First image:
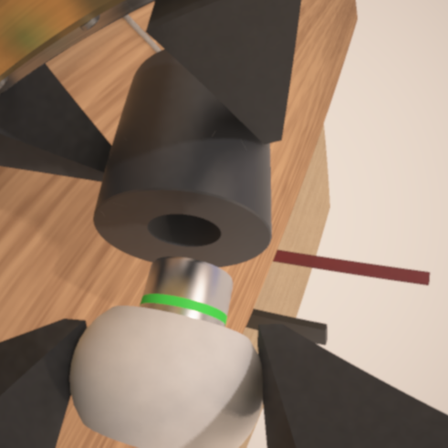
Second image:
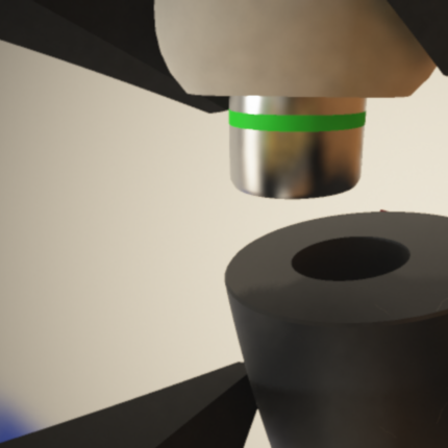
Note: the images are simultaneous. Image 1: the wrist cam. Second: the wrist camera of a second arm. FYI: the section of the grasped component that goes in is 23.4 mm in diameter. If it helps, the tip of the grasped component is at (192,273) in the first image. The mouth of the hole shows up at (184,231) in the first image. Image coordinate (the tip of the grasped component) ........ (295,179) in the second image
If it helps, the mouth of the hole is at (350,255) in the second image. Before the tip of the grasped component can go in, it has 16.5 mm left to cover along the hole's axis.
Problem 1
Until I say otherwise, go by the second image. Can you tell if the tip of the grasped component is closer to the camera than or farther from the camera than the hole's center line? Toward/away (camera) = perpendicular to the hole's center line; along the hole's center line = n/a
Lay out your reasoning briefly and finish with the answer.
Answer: The second image: tip at (295,179), hole at (350,255)
The first image: tip at (192,273), hole at (184,231)
Let g be the gap along the axis, d the offset away from the second image's camera, and s the offset to the right in the second image
s ≈ -9.1 mm
In the second image it looks 14.1 mm out along the axis: 0.93 g + 0.36 d + 0.02 s = 14.1
In the first image it looks 3.5 mm across the axis (right is positive): 0.77 d - 0.64 s = 3.5
Solving: g = 16.5 mm, d = -3.0 mm
Answer: Closer
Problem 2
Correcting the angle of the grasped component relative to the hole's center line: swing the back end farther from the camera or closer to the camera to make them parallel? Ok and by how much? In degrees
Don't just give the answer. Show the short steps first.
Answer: Tip at (295,179)
30 mm back along its center line: (305,7)
If it were straight, that would be at (288,10)
The difference has a component of 3.5 px closer to the camera
At about 1.29 px/mm, that's 3.5 / 1.29 = 2.7 mm
Its back end leans asin(2.7 / 30) = 5° that way, so its tip points farther from the camera
Answer: Farther, 5°
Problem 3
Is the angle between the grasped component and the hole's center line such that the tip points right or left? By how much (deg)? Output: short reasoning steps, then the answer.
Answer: Tip at (295,179)
30 mm back along its center line: (305,7)
If it were straight, that would be at (288,10)
The difference has a component of 17.6 px right
At about 5.96 px/mm, that's 17.6 / 5.96 = 3.0 mm
Its back end leans asin(3.0 / 30) = 6° that way, so its tip points left
Answer: Left, 6°
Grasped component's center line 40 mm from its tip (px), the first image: (159,416)
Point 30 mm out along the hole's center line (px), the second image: (342,99)
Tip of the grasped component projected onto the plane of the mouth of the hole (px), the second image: (304,266)
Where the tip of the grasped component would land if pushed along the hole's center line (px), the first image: (197,220)
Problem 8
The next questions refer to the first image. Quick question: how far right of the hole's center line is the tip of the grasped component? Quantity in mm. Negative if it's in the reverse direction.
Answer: 3.7
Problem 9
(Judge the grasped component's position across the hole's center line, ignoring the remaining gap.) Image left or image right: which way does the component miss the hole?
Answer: Image right
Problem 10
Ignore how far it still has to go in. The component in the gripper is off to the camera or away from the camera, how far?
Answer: To the camera, 8.8 mm.
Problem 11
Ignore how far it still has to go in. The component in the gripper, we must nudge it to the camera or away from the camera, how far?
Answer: Away from the camera, 8.8 mm.
